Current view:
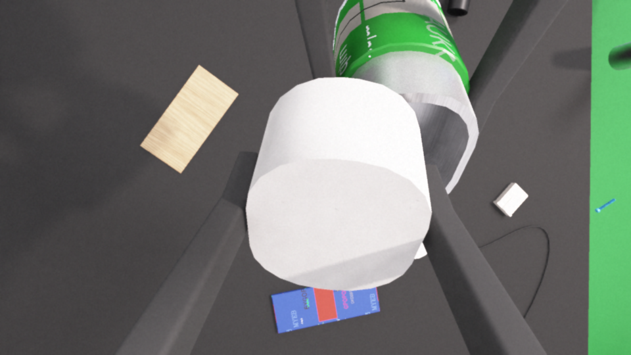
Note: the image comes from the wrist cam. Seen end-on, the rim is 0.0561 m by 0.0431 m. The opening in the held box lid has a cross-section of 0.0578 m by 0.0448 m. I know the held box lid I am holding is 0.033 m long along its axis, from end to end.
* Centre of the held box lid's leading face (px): (339, 156)
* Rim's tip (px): (404, 161)
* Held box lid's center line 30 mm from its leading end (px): (334, 229)
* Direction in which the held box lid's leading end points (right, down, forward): [0.09, -0.73, 0.68]
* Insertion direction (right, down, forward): [0.03, -0.73, 0.68]
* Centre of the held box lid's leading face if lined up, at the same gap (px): (404, 164)

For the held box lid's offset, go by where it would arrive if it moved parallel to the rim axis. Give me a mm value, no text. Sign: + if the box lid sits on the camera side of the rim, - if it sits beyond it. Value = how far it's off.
6.8

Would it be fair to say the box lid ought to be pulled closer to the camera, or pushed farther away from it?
pushed

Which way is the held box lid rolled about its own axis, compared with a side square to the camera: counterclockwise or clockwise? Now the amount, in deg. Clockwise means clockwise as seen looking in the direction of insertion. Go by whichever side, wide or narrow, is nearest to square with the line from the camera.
Clockwise, 3.5°

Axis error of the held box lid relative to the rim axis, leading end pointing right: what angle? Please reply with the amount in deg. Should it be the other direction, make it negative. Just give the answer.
+3.1

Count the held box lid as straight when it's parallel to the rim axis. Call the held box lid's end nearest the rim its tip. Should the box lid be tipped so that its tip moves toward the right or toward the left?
Its tip should move toward the left.

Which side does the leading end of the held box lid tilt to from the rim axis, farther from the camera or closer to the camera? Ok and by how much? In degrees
Farther, 0.8°

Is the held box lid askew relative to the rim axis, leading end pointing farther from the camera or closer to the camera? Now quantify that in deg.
Farther, 0.8°
